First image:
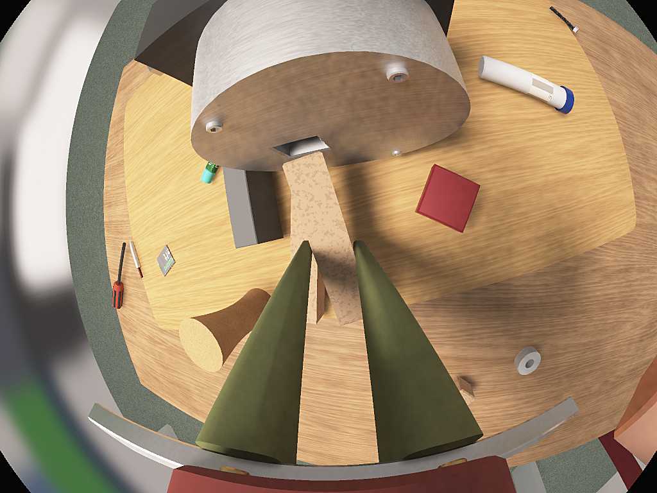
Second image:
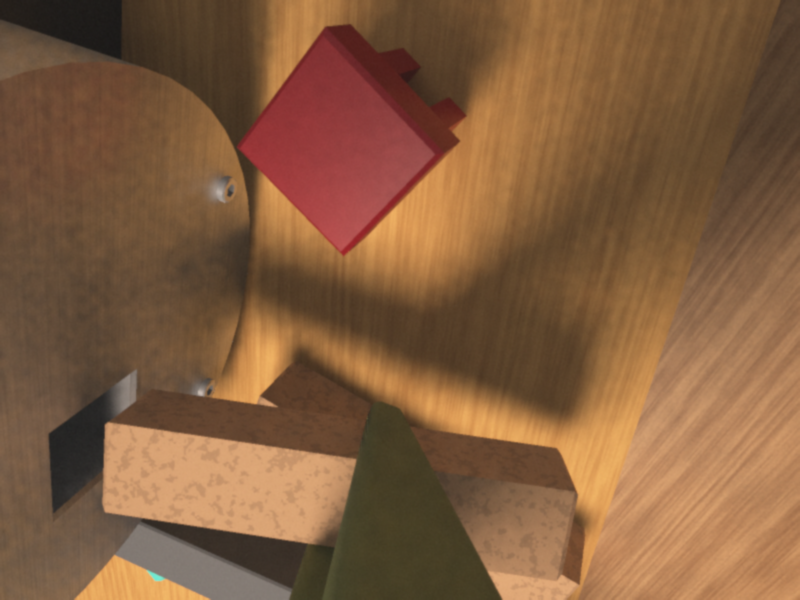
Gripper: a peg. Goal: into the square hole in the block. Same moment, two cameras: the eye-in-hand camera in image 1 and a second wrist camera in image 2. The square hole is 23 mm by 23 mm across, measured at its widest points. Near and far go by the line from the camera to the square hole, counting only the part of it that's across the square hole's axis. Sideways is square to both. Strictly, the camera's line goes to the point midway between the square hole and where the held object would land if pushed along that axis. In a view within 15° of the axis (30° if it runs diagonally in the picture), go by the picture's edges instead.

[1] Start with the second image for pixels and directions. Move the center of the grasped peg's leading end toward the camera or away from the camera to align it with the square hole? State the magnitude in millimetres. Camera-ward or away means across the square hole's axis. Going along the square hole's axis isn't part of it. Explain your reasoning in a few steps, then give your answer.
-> The second image: leading end at (124, 446), square hole at (96, 443)
The first image: leading end at (302, 158), square hole at (301, 148)
Let g be the gap along the axis, d the offset away from the second image's camera, and s the offset downward in the second image
s ≈ -1.9 mm
In the second image it looks 5.5 mm out along the axis: 0.88 g + 0.48 d = 5.5
In the first image it looks -0.1 mm across the axis (right is positive): -0.53 d - 0.85 s = -0.1
Solving: g = 4.5 mm, d = 3.2 mm
Final answer: toward, 3.2 mm
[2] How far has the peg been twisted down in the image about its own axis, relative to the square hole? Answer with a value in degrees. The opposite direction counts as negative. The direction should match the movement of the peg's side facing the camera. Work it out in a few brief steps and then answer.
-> Across its leading end, its midline runs from (123, 483) to (126, 408)
Matched to the square hole, that would run from (128, 476) to (120, 414)
So it's rolled about 16° up in the image
Final answer: -16
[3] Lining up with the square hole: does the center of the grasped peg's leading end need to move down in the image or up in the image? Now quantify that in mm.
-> down, 1.9 mm
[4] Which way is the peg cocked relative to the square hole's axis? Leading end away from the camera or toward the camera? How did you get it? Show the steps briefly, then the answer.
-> If it were straight, the peg would be seen about 63° from end-on
It's seen about 67° from end-on
Its tail end leans 67 - 63 = 4° away from the camera, so its leading end points toward the camera
Final answer: toward
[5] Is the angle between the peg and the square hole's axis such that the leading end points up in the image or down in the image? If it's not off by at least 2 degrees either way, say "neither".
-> down
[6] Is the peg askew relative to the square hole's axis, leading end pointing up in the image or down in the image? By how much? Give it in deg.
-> down, 15 degrees
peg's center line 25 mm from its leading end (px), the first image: (317, 202)
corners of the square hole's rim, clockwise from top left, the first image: (270, 148), (315, 136), (329, 149), (290, 157)
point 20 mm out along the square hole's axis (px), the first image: (306, 186)
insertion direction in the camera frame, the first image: [-0.13, -0.99, -0.10]
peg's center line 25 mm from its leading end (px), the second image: (235, 462)
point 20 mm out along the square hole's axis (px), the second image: (174, 480)
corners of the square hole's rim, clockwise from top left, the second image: (52, 434), (133, 374), (131, 450), (56, 516)
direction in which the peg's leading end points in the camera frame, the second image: [-0.99, -0.14, 0.03]
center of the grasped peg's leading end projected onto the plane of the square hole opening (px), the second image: (107, 438)
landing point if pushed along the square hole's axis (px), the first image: (301, 150)
